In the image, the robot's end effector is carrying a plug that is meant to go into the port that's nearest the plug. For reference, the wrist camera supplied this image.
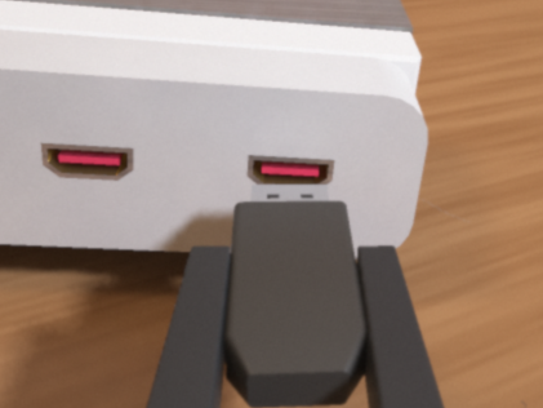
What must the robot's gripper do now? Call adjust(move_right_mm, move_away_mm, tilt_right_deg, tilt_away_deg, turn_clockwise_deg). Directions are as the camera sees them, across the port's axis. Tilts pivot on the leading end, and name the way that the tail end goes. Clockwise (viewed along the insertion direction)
adjust(0.3, 0.1, -1, 0, 4)
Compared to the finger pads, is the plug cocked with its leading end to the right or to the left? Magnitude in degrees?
1 deg left
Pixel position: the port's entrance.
x=290, y=173
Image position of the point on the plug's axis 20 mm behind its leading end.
x=292, y=259
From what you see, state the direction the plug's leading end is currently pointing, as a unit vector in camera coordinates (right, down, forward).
[-0.09, -0.46, 0.88]
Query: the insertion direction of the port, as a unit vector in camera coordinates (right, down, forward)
[-0.08, -0.46, 0.88]
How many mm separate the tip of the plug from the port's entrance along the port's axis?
7.7 mm
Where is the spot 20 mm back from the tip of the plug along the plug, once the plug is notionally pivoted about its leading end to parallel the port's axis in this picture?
x=290, y=259
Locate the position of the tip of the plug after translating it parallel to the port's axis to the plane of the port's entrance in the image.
x=288, y=173
